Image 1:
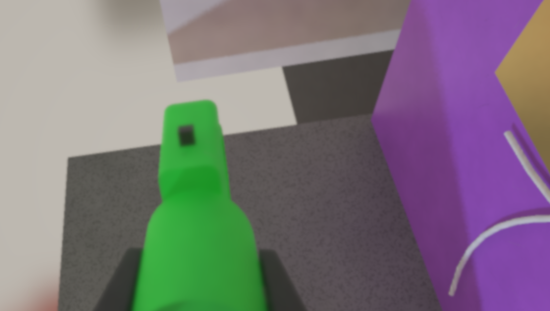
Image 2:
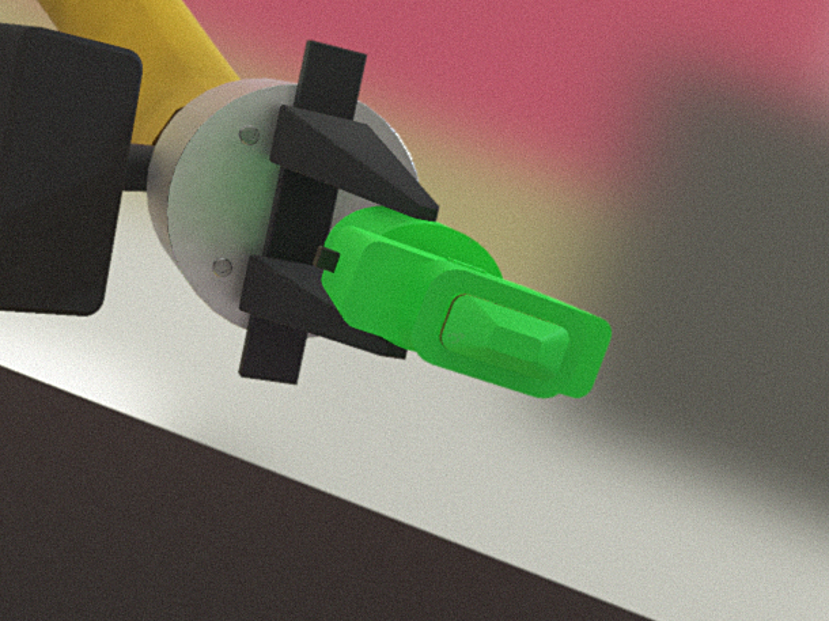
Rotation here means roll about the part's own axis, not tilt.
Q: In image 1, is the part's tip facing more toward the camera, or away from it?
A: away
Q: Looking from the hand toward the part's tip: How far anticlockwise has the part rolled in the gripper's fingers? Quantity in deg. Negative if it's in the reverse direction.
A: 8
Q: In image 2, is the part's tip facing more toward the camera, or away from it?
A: toward
